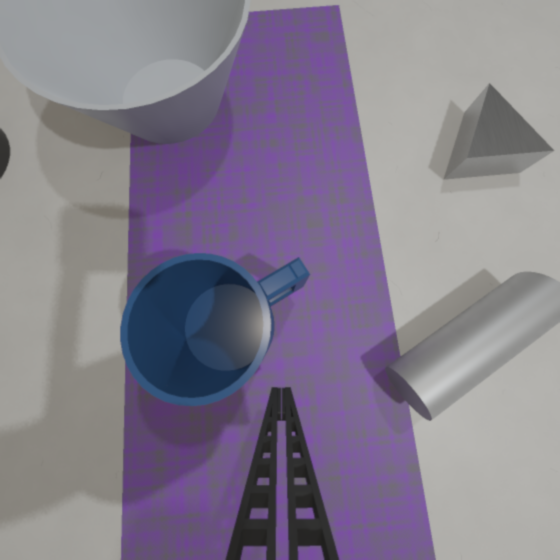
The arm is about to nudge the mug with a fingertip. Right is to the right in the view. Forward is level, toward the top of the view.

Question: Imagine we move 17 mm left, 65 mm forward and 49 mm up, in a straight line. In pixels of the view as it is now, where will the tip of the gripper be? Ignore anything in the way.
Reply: (245, 267)

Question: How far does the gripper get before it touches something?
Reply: About 24 mm
